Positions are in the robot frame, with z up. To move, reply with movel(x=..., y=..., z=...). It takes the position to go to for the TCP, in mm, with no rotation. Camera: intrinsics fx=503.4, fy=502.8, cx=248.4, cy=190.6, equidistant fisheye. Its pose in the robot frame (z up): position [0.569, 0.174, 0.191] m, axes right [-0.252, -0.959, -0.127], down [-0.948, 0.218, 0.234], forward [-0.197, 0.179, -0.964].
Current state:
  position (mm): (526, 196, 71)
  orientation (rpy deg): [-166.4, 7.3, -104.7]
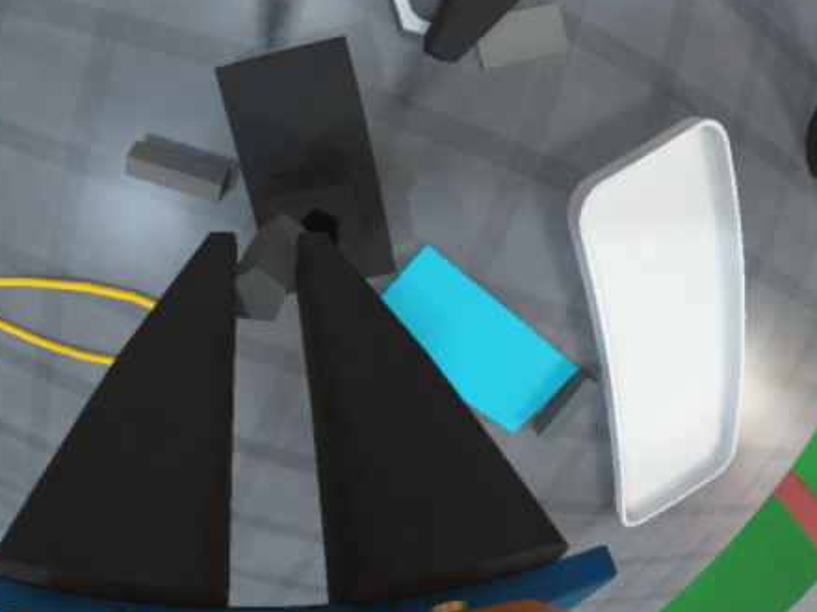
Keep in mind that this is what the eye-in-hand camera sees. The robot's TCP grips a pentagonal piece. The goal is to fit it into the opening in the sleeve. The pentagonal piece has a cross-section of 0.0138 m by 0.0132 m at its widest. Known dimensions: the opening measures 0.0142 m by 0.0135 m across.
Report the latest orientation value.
[-166.4, 7.3, -104.7]

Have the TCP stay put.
movel(x=526, y=196, z=71)
